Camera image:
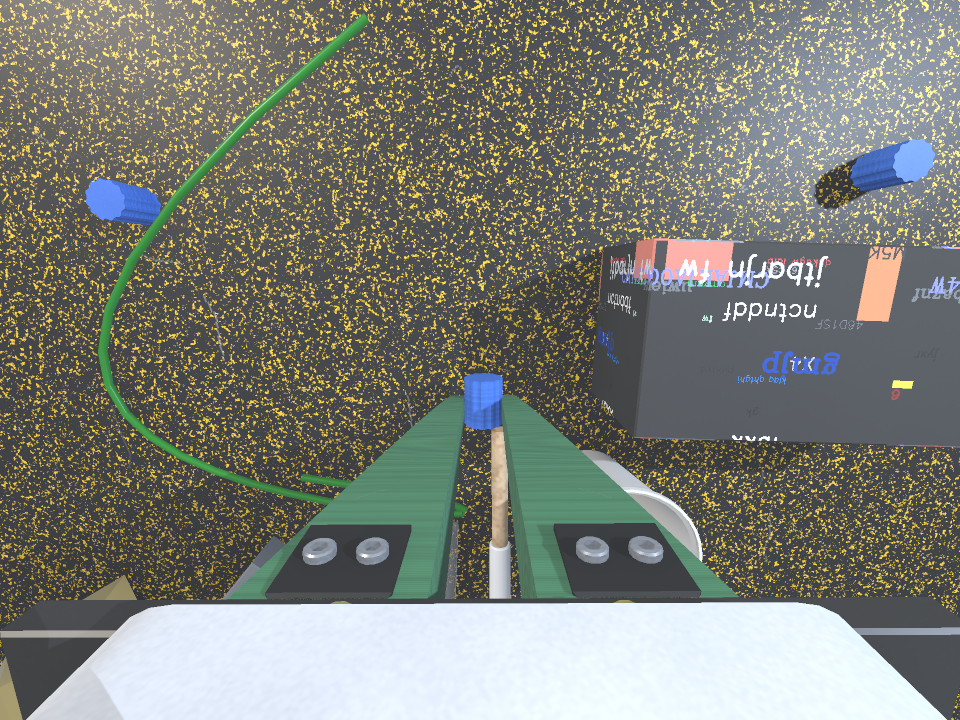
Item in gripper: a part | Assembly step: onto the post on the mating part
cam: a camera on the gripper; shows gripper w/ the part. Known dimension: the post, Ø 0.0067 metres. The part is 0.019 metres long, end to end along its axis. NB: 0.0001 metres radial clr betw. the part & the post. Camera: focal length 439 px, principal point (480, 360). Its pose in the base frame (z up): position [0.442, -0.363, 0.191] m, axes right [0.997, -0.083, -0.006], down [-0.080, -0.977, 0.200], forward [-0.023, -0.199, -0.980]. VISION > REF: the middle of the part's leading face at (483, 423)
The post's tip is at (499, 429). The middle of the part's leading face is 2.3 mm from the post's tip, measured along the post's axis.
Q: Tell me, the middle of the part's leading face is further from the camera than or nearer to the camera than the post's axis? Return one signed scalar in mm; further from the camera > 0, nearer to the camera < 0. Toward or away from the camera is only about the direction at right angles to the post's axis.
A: +1
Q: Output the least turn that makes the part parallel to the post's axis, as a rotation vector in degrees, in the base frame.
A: [0, 0, 0]
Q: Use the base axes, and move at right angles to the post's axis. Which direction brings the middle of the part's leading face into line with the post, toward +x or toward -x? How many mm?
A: +x, 6 mm
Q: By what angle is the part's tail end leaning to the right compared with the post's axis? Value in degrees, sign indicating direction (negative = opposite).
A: 0
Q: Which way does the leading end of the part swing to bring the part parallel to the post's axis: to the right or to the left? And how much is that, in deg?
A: 0°
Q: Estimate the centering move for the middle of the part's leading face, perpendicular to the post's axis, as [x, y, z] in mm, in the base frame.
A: [6.5, -0.5, 0.7]
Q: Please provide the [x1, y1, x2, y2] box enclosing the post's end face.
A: [491, 426, 508, 432]
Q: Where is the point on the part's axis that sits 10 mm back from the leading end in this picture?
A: (483, 399)
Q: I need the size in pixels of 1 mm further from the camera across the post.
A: 0.9
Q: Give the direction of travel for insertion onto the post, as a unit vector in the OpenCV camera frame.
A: [0.01, 0.98, 0.20]
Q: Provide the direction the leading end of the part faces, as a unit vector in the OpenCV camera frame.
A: [0.00, 0.98, 0.19]
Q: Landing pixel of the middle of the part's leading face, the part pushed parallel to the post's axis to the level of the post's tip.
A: (483, 428)
